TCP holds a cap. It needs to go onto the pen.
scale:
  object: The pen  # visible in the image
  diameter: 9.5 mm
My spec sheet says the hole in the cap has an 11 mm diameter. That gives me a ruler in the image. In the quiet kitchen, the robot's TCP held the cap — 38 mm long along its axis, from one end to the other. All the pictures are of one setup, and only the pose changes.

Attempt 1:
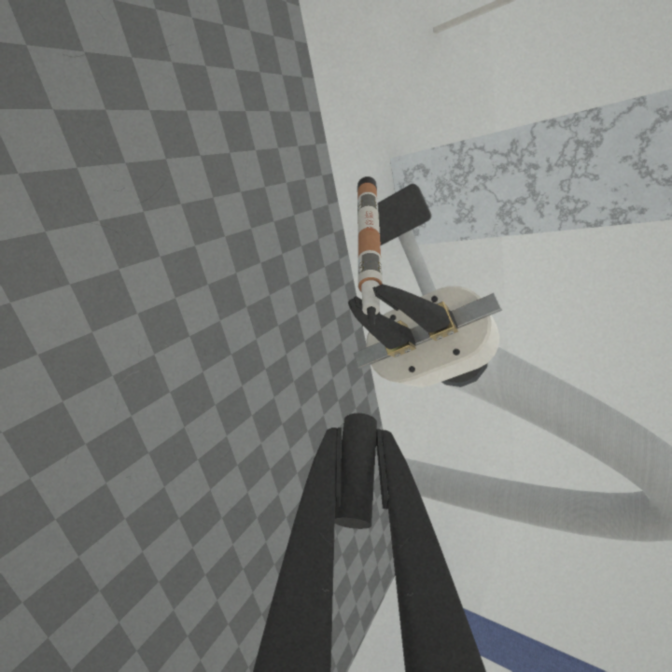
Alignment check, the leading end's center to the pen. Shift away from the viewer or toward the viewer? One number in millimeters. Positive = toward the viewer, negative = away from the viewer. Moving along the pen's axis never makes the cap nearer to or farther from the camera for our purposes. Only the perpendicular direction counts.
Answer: -1.1
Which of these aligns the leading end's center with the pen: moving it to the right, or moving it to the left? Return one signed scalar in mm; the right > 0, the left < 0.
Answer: 5.8
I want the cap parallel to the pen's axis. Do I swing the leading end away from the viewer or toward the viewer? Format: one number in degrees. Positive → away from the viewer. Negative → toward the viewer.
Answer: 0
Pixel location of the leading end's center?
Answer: (360, 420)
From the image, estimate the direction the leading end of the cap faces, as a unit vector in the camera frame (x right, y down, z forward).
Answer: [0.13, -0.77, 0.63]

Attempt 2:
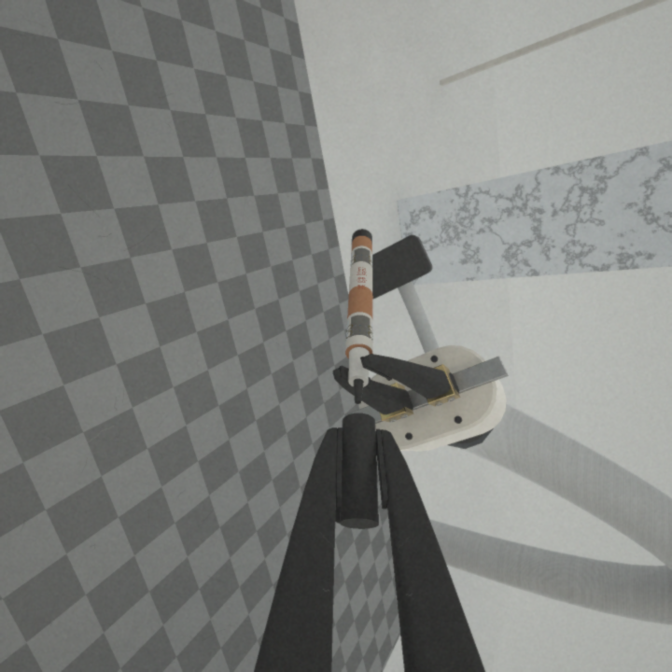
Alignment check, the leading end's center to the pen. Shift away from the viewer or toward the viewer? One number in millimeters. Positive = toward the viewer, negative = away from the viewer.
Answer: -2.0
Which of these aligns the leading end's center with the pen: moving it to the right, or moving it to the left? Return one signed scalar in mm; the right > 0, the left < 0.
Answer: -0.5
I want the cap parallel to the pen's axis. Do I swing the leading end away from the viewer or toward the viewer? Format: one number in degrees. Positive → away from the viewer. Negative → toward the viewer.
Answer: 5
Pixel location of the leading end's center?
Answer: (358, 420)
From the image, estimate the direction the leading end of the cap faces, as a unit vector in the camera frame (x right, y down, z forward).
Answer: [0.04, -0.77, 0.64]

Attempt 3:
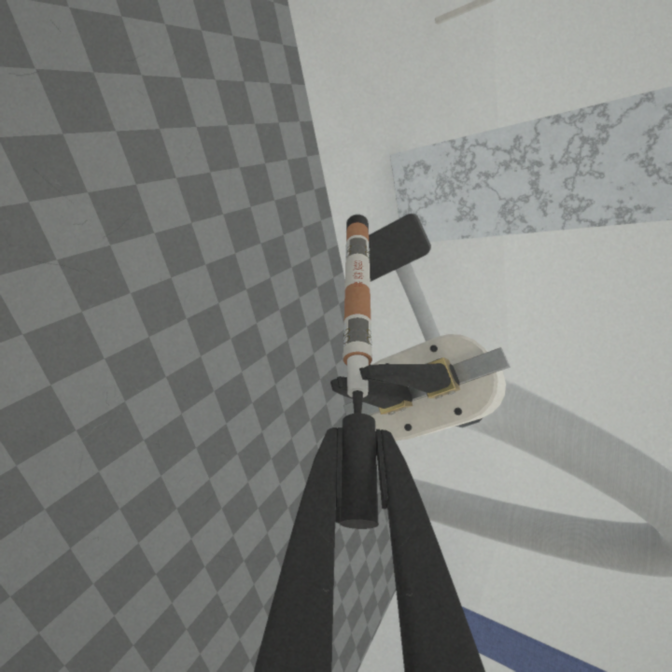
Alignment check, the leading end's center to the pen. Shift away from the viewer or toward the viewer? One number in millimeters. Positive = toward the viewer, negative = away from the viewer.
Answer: -0.5
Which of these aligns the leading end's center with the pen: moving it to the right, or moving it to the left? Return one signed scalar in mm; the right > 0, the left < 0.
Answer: -0.4
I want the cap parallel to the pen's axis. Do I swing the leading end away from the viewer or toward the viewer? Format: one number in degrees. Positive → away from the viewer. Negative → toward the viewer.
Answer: 0
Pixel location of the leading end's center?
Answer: (358, 420)
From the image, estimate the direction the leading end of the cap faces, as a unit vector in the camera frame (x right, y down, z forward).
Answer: [0.04, -0.78, 0.62]
